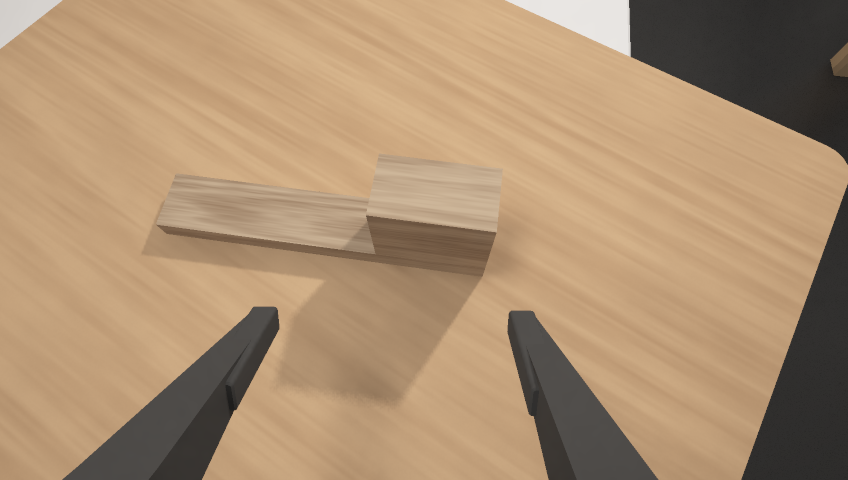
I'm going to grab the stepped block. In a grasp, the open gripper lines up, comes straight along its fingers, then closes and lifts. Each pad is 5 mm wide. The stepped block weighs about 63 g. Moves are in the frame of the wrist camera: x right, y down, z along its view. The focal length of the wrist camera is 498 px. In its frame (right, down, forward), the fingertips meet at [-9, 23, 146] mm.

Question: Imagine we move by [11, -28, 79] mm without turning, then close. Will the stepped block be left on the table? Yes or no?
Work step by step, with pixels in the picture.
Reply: Open fingertips: [354, 228] and [502, 230]
Their height above the table: 18 mm
Way in: clear.
The fingers overlap it by 25 mm from their tips.
Width at the pads: 51 mm
Once gripped, the pads press on it head-on.
Weight: about 63 g
Center of mass: [382, 219]
The pads can hold that.
Answer: No

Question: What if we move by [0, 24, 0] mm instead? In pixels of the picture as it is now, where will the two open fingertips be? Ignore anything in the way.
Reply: [278, 399] and [506, 403]

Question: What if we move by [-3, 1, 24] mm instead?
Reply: [290, 309] and [486, 313]

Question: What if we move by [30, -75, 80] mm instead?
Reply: [395, 124] and [543, 126]
